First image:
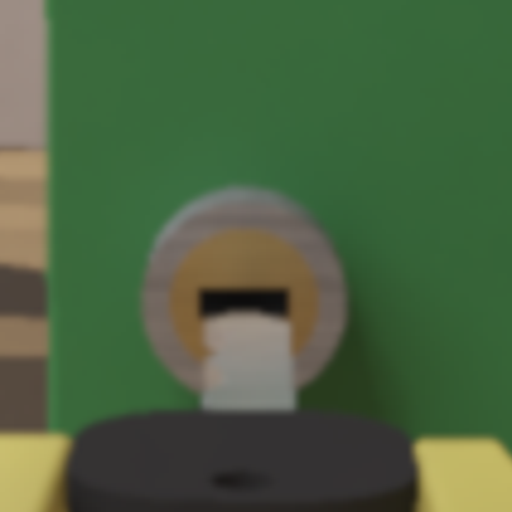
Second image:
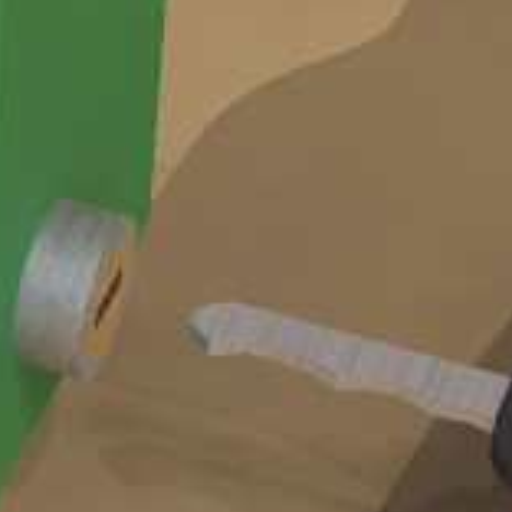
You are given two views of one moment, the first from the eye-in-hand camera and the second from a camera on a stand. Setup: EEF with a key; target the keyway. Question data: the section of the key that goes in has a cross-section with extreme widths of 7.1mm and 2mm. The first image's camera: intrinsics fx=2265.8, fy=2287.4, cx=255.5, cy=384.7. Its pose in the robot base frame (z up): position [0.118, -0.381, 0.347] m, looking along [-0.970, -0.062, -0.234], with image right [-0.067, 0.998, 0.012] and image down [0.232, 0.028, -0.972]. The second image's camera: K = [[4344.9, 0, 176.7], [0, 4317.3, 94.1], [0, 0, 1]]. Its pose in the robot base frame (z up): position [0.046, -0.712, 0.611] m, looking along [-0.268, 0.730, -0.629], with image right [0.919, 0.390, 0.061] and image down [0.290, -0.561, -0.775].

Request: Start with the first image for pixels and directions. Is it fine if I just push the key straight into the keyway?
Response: Yes. It's lined up and straight, so push it straight in.
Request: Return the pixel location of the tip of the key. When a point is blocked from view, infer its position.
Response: (244, 326)
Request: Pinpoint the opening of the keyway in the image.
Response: (244, 303)
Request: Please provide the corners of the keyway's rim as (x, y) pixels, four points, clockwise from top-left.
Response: (199, 286), (289, 287), (289, 319), (199, 318)
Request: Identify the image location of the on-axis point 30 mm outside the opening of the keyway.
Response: (243, 384)
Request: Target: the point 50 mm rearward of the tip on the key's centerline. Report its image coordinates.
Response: (242, 497)
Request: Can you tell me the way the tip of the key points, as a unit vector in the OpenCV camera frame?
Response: [0.00, -0.23, 0.97]
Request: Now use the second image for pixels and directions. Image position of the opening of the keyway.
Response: (108, 298)
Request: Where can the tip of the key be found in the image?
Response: (191, 321)
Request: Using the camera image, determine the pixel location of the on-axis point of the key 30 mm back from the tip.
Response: (467, 397)
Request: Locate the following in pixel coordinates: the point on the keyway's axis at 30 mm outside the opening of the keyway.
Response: (380, 373)
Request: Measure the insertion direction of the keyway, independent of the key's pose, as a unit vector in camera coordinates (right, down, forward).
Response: [-0.94, -0.25, 0.22]
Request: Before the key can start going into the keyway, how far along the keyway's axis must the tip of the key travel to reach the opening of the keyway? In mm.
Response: 9 mm
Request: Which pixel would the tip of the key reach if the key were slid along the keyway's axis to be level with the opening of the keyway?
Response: (108, 298)
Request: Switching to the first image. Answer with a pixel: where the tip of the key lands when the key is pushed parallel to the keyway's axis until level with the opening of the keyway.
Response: (245, 304)
